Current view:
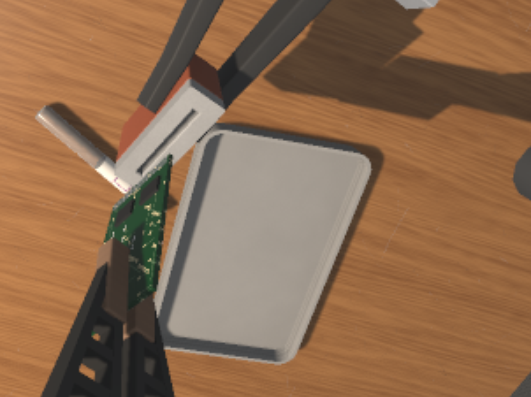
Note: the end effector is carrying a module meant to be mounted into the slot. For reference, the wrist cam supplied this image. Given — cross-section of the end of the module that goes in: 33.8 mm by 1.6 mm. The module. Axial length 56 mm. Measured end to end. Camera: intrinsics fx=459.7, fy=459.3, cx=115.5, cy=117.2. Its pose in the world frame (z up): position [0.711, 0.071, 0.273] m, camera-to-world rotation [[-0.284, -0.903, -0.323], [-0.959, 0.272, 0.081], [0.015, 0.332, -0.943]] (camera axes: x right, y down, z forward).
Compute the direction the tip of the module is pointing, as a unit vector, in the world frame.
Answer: [0.15, -0.24, -0.96]
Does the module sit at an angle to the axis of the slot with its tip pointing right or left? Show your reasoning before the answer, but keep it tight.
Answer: Tip at (141, 181)
30 mm back along its center line: (129, 243)
If it were straight, that would be at (135, 241)
The difference has a component of 6.3 px left
At about 3.26 px/mm, that's 6.3 / 3.26 = 1.9 mm
Its rear end leans asin(1.9 / 30) = 4° that way, so its tip points right
Answer: Right
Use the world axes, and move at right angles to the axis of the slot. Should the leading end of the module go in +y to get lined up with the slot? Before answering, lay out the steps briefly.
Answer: Move right ≈ 8.1 mm, along [-0.31, -0.94, 0.12]
Move away from the camera ≈ -9.6 mm, along [-0.94, 0.29, -0.18]
y: 8.1 × -0.94 + -9.6 × 0.29 = -10.4 mm
Answer: No
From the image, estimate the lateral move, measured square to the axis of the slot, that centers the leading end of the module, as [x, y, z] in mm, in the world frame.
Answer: [6.5, -10.4, 2.7]
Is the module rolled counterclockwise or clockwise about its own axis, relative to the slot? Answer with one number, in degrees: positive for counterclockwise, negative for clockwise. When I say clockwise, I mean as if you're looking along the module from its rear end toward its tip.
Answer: -2
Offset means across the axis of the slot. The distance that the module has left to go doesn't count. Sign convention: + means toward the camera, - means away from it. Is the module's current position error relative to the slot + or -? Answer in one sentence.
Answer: The error is -.
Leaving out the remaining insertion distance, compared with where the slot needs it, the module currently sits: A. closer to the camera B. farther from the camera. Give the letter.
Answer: B
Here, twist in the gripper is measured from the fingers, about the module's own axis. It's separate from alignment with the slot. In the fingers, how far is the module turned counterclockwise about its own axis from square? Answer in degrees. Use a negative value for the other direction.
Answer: 6
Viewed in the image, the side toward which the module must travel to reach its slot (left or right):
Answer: Right
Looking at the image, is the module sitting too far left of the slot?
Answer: Yes
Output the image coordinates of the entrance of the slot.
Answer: (166, 144)
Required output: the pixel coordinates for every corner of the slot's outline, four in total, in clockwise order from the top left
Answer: (193, 109), (199, 113), (141, 175), (136, 172)
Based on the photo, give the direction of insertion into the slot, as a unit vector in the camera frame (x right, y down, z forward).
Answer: [0.11, -0.49, 0.87]
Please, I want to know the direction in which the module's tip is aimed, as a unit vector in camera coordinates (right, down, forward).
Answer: [0.17, -0.52, 0.84]
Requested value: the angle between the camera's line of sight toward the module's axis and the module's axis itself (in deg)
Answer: 40°
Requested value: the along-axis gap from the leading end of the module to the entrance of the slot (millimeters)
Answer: 11.5 mm
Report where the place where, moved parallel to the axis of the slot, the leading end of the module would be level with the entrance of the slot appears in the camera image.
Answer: (143, 163)
